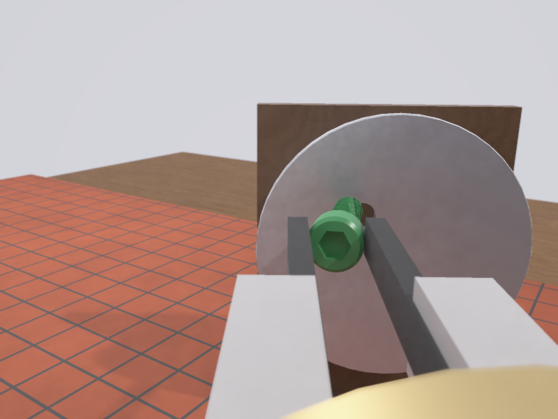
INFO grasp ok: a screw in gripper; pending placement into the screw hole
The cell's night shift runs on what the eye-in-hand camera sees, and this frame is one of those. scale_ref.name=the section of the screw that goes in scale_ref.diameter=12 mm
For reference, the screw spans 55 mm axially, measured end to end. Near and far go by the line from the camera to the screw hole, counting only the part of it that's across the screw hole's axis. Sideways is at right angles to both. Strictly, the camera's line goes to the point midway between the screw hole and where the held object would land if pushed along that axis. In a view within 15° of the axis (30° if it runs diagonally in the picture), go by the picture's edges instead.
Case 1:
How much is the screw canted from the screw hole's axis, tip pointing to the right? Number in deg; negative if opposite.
9
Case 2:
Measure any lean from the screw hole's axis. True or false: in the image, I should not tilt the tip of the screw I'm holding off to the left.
False
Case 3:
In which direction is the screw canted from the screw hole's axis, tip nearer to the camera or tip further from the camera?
further
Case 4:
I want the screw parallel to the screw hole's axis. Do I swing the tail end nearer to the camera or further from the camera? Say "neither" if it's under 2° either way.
further
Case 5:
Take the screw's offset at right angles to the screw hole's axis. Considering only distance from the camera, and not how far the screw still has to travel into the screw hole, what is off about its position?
It is too close to the camera
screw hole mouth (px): [362, 216]
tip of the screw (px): [348, 209]
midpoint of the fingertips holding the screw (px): [335, 233]
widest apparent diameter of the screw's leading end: 28 px
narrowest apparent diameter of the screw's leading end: 27 px
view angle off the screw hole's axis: 19°
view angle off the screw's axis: 13°
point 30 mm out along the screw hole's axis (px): [373, 238]
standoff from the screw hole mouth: 9.8 mm
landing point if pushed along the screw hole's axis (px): [345, 203]
